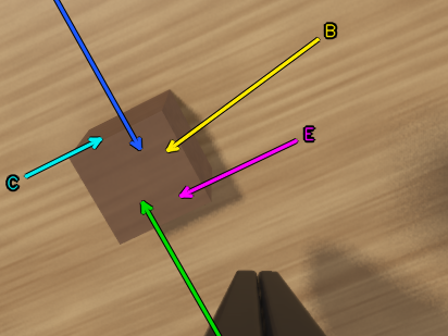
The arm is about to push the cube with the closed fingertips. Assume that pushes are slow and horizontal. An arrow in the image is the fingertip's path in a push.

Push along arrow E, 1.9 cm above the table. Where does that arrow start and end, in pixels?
From [295, 141] to [181, 195]

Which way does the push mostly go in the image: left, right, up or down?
left

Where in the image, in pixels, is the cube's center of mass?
[146, 163]

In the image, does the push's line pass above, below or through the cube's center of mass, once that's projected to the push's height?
Below it

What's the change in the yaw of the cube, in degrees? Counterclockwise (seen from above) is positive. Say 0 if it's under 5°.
-33
